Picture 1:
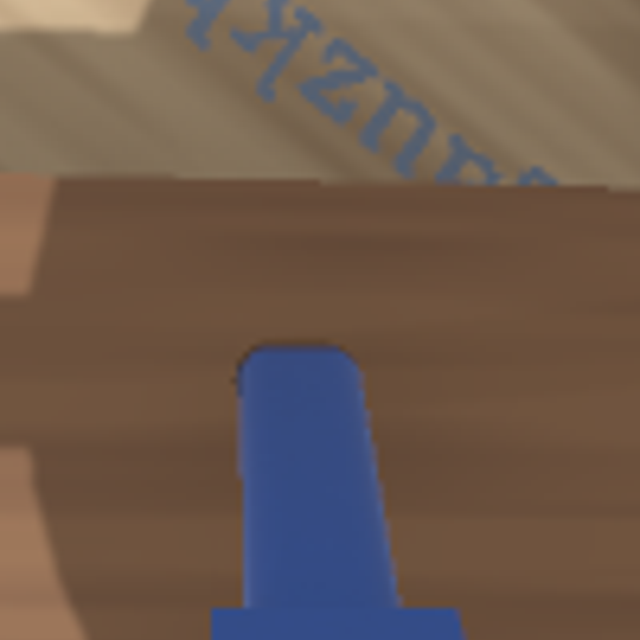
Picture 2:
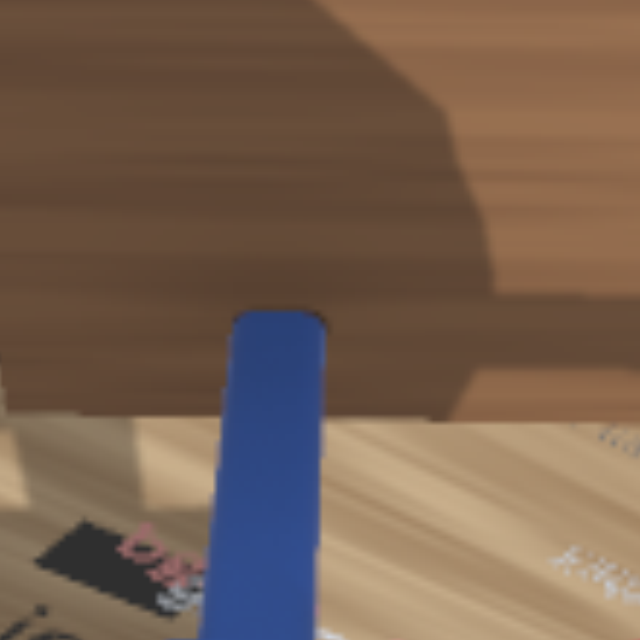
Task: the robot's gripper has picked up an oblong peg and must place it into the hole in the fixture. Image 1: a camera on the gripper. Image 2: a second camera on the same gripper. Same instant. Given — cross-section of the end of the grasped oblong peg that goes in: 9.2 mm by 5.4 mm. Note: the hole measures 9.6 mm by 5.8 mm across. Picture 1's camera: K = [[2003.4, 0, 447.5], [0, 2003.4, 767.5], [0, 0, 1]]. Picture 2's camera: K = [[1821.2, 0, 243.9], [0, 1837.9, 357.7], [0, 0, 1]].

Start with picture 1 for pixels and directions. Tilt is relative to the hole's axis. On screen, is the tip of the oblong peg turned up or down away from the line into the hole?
up

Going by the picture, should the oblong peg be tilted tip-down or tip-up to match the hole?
tip-down

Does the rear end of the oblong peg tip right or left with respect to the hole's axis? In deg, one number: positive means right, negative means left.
2
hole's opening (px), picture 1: (298, 381)
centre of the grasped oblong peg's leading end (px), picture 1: (300, 382)
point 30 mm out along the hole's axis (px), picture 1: (296, 411)
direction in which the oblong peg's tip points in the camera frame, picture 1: [-0.10, -0.52, 0.85]
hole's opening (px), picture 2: (280, 326)
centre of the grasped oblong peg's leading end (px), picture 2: (278, 334)
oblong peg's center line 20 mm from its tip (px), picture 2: (269, 457)
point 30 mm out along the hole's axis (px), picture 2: (277, 587)
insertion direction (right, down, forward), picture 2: [0.02, -0.77, 0.64]
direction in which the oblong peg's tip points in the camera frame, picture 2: [0.05, -0.55, 0.83]
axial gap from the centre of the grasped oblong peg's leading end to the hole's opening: 1.0 mm
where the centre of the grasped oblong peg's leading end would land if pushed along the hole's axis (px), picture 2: (278, 326)
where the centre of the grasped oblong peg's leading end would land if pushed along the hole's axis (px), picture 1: (300, 381)
